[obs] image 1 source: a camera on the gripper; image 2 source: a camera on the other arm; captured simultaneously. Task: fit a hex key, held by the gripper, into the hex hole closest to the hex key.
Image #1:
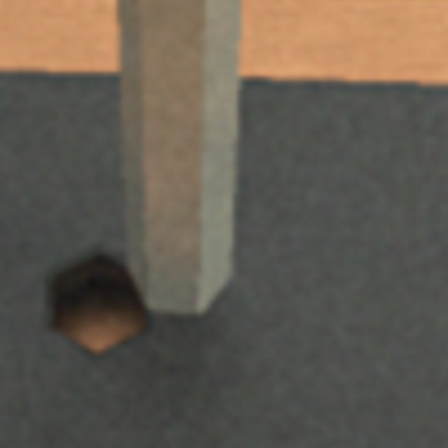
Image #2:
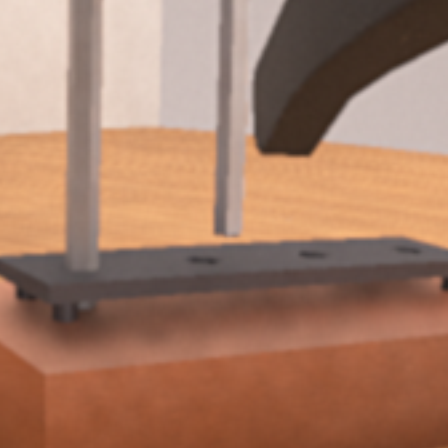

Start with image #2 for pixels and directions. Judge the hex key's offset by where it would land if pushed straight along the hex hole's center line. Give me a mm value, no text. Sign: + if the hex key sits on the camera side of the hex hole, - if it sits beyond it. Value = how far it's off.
-2.4

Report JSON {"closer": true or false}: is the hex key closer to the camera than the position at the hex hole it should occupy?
{"closer": false}

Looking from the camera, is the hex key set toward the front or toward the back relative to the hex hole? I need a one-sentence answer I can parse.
It is set toward the back.

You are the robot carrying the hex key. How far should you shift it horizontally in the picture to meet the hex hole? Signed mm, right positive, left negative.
-4.7 mm

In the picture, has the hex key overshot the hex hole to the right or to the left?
It has overshot to the right.

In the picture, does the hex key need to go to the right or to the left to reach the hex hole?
It needs to go to the left.
